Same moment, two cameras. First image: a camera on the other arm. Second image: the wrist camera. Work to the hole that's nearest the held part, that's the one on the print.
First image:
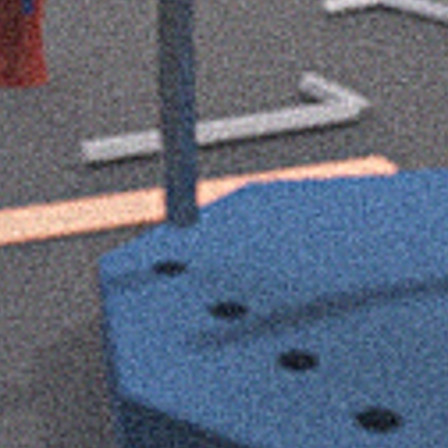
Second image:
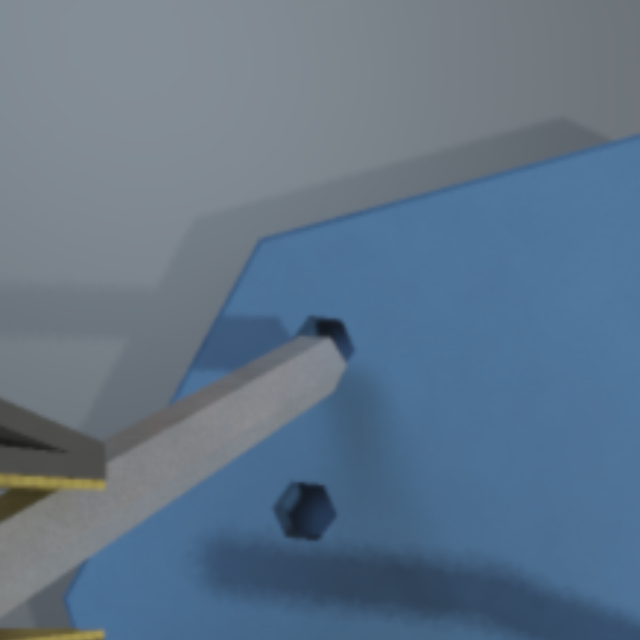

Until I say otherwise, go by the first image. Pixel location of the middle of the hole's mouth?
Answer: x=170, y=267

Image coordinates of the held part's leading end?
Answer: x=181, y=219

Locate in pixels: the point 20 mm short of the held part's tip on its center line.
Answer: x=177, y=126

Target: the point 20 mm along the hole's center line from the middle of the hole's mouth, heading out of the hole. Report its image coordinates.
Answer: x=169, y=161

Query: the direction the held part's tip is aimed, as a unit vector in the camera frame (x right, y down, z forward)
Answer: [0.03, 0.85, 0.53]

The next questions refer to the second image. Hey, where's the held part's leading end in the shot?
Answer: x=317, y=363

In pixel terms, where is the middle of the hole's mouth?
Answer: x=322, y=346

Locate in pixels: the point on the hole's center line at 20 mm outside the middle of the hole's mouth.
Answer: x=297, y=336

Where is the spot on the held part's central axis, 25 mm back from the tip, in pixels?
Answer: x=231, y=415

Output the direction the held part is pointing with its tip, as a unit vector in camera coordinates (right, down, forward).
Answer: [0.15, -0.30, 0.94]

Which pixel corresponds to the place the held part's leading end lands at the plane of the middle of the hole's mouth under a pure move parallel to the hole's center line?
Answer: x=328, y=366

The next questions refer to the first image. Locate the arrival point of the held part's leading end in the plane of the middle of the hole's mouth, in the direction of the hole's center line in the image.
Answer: x=181, y=271

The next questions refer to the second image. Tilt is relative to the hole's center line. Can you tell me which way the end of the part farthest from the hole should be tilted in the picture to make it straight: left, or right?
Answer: Right

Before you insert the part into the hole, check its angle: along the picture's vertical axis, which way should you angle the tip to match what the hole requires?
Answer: Down

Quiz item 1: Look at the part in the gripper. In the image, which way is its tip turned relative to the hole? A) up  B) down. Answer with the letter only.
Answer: A

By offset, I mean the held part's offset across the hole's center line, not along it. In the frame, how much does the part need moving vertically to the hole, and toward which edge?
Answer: 2.4 mm, toward the top edge

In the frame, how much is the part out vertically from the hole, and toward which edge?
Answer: 2.4 mm, toward the bottom edge

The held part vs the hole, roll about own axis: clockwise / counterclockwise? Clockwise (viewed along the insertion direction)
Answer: Counterclockwise

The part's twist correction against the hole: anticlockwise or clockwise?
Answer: The twist correction is clockwise.
